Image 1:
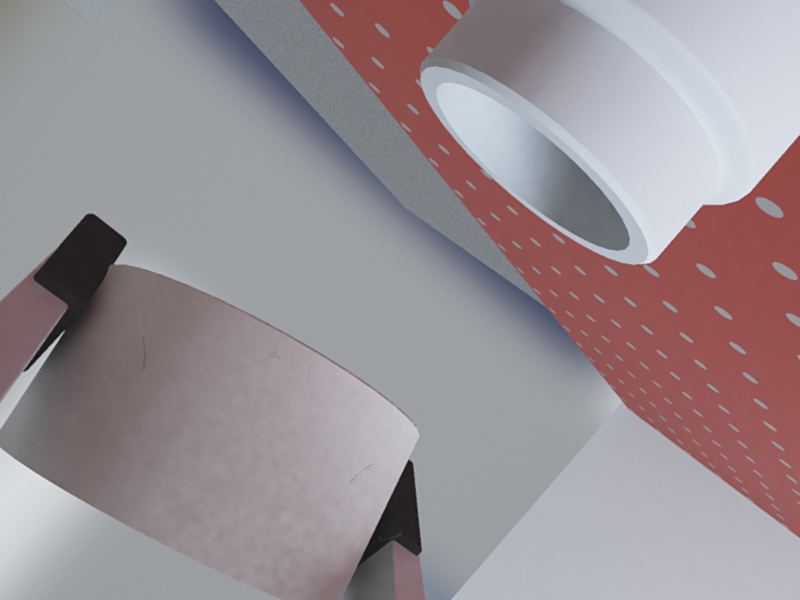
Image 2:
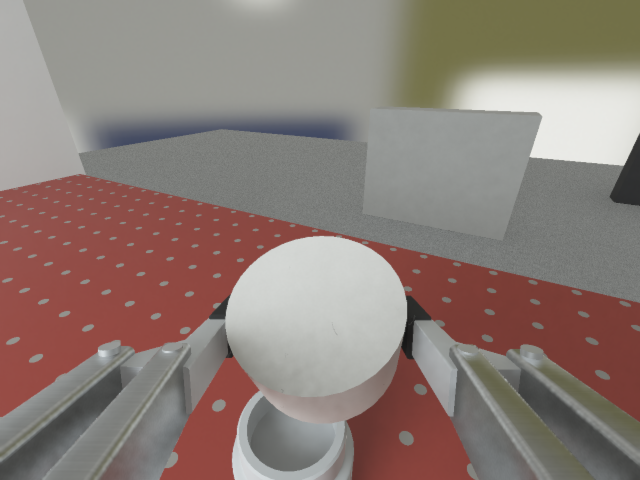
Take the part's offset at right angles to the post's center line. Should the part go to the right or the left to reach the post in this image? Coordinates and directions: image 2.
The left

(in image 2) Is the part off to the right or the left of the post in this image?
The right

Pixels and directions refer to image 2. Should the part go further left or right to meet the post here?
left

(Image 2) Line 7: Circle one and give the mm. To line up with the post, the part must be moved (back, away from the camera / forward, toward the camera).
Back, away from the camera, 2.2 mm

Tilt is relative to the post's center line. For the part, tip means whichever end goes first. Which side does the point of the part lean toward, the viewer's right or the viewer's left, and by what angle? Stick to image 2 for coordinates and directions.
The viewer's right, 8°

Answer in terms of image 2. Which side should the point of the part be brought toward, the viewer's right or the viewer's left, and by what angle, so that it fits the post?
The viewer's left, 8°

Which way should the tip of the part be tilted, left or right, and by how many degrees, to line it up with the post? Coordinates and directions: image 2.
Left, 8 degrees

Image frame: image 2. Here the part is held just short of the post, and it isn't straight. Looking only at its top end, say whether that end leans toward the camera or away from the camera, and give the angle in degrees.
Toward the camera, 20°
